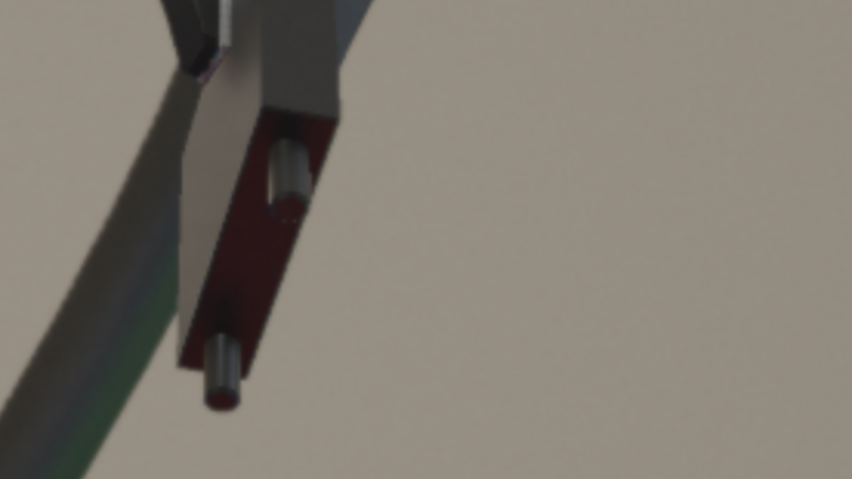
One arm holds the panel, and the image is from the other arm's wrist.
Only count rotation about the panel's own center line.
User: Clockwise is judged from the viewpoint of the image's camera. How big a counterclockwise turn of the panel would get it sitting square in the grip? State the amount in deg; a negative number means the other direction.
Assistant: -14
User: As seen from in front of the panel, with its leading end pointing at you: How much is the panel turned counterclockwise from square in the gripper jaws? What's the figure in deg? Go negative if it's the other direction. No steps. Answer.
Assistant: +14
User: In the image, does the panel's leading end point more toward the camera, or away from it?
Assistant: Toward
